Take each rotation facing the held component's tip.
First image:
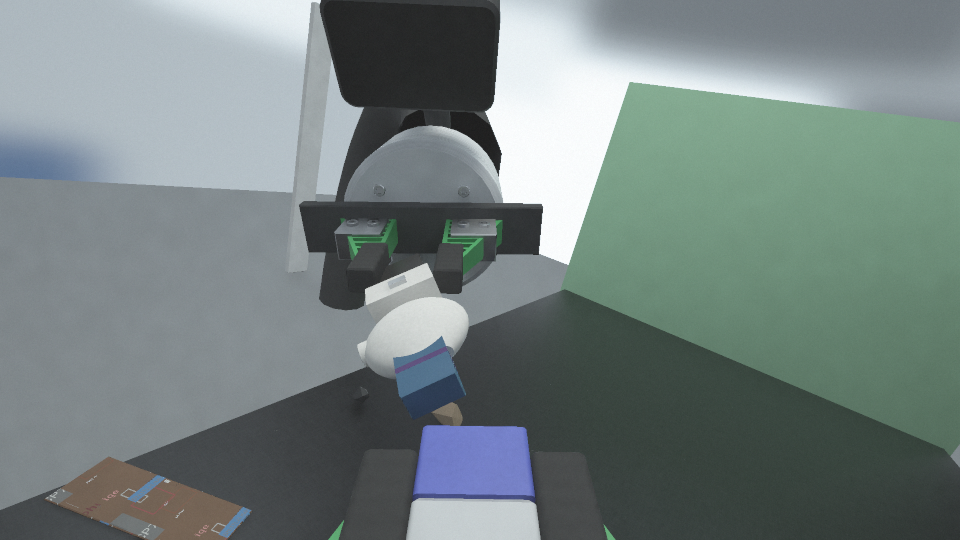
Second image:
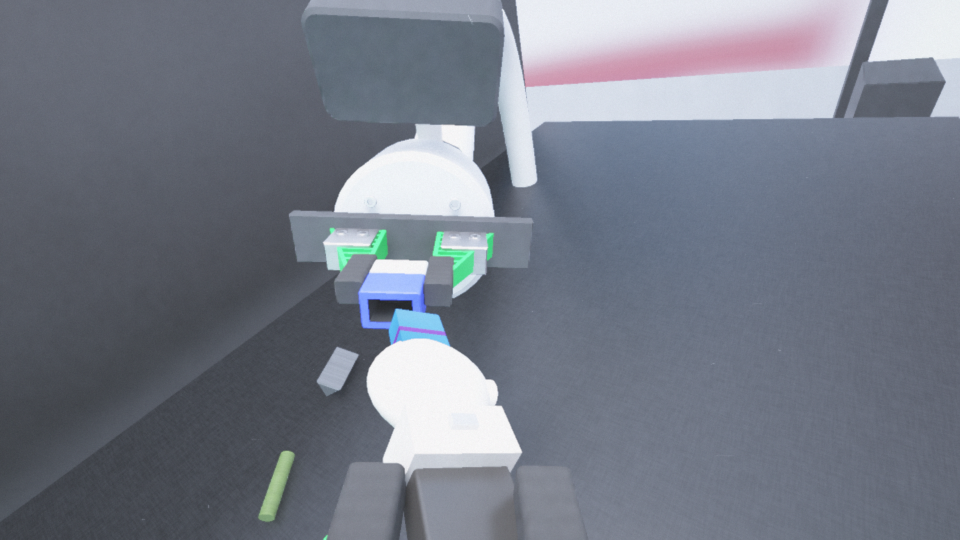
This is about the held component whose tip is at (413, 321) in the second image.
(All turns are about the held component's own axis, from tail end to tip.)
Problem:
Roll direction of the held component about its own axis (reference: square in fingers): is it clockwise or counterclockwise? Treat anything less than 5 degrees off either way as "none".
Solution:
counterclockwise

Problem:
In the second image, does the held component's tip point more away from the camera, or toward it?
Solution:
away
